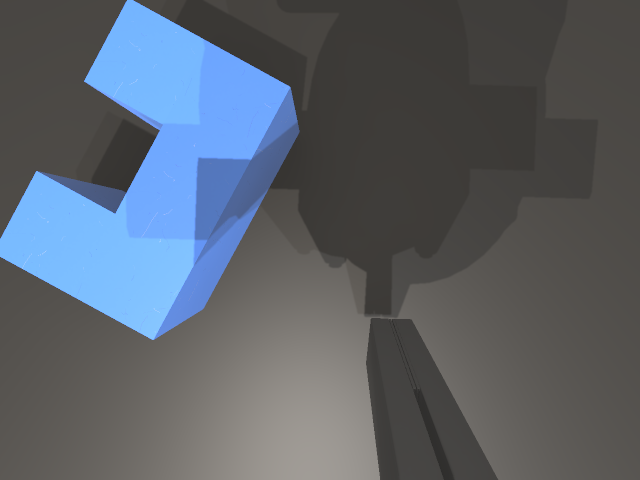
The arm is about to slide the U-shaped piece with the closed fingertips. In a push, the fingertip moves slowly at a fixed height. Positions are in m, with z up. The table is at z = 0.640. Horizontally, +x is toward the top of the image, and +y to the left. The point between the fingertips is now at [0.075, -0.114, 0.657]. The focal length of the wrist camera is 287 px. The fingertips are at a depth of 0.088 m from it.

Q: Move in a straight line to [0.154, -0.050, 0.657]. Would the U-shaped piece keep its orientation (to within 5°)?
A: No

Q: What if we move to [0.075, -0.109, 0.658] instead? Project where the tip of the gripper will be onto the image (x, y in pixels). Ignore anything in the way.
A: [372, 343]

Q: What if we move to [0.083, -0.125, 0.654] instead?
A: [419, 314]
